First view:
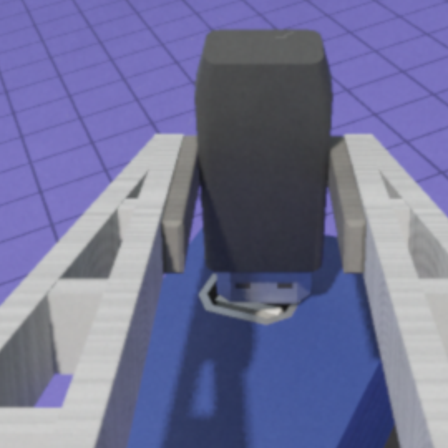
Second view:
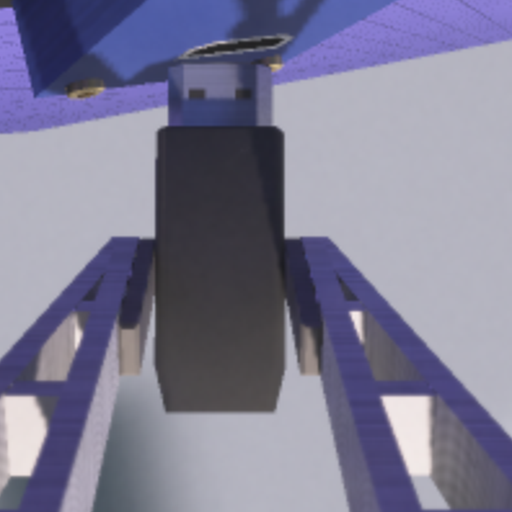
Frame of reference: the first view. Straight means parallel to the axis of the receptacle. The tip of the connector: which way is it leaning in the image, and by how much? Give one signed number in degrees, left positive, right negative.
11°
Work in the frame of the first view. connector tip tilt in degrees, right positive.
-11
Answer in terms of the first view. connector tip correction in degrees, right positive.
11
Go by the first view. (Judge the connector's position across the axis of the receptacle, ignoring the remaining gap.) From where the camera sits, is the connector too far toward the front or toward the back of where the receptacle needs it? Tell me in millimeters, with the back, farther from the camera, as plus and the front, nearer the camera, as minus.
-2.2 mm
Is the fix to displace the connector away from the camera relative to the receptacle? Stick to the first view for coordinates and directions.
Yes
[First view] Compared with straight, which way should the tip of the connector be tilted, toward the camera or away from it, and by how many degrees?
Toward the camera, 9°
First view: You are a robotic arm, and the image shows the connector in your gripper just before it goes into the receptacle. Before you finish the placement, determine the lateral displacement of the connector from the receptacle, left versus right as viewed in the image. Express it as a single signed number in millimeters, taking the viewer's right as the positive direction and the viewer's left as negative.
+2.8 mm
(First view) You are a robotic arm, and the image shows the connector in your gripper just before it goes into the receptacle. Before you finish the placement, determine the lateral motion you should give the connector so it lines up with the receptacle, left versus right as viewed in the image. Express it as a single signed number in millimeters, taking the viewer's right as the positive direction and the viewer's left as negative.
-2.8 mm
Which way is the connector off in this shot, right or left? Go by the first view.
It's off to the right.
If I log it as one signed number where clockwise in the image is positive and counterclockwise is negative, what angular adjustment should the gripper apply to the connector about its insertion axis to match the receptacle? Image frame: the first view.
27°
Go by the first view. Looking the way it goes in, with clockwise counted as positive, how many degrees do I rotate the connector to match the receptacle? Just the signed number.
+27
